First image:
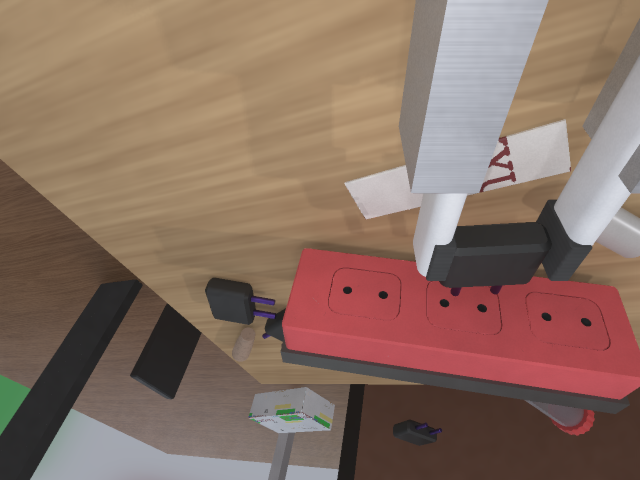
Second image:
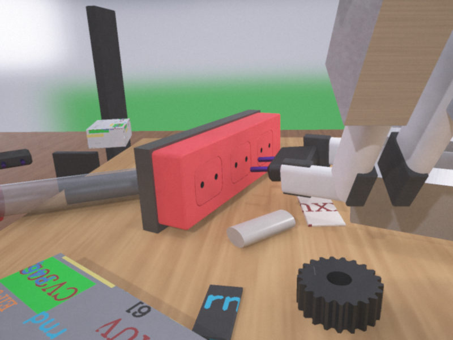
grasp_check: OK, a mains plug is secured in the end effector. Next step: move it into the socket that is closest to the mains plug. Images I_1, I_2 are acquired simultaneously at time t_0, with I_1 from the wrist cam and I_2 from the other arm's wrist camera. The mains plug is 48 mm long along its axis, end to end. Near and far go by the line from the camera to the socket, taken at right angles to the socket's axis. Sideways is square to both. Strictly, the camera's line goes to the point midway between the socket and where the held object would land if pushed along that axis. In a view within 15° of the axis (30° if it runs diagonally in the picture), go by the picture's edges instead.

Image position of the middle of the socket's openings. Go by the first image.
(463, 305)
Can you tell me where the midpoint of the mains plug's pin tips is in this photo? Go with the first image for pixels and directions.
(474, 291)
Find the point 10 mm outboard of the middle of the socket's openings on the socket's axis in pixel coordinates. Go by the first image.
(468, 294)
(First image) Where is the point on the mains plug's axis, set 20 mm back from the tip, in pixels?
(483, 271)
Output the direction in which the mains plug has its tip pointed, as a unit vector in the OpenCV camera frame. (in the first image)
[0.09, 0.57, 0.82]
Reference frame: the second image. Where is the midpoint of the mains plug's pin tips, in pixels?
(254, 164)
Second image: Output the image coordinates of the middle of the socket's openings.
(241, 162)
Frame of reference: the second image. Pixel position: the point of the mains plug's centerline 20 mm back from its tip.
(278, 163)
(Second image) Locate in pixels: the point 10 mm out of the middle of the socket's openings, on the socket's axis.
(252, 163)
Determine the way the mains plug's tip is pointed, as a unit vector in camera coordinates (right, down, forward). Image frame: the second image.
[-0.90, 0.02, 0.44]
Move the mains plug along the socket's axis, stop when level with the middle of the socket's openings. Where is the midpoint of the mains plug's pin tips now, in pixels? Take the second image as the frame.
(240, 162)
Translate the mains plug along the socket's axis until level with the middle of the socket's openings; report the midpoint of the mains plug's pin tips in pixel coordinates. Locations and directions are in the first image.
(467, 306)
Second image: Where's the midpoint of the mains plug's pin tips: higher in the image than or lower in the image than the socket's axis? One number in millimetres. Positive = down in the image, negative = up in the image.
+0.7
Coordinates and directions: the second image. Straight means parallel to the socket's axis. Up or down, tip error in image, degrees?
Down 8°
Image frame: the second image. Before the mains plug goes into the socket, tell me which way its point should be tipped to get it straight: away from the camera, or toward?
Away
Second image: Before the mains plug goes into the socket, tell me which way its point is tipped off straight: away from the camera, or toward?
Toward
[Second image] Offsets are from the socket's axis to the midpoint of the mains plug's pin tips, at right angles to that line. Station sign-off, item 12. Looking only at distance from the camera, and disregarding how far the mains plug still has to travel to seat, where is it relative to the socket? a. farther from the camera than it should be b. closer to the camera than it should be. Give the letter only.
b
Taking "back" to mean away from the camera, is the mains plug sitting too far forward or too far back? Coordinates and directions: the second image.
too far forward
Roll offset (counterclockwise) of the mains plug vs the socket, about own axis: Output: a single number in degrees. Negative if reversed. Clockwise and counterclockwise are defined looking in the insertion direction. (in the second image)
+9
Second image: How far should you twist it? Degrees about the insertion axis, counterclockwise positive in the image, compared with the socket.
-9
